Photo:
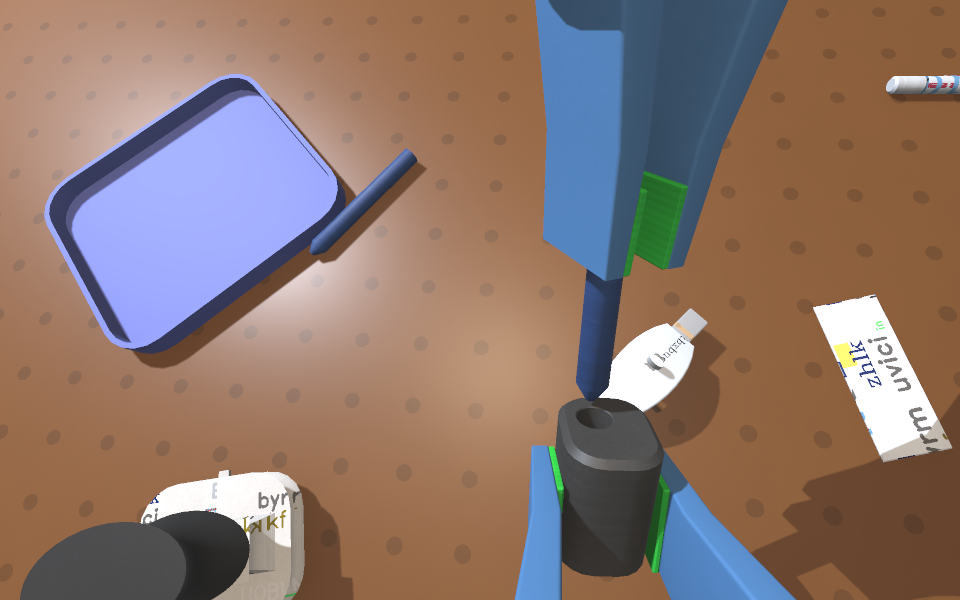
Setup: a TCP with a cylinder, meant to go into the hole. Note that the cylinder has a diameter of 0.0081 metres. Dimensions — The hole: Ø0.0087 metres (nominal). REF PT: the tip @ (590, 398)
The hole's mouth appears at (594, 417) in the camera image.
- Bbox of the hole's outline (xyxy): [576, 406, 612, 428]
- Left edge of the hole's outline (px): (576, 414)
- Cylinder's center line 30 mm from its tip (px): (602, 289)
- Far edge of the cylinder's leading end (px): (590, 395)
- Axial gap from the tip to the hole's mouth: 2.2 mm
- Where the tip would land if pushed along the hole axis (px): (589, 405)

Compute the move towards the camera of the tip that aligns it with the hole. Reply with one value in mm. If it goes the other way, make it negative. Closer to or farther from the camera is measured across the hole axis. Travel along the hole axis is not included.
4.5

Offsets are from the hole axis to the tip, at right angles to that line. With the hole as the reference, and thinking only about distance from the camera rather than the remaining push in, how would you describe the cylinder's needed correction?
Closer to the camera

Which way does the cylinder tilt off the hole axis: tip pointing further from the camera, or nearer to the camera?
Further
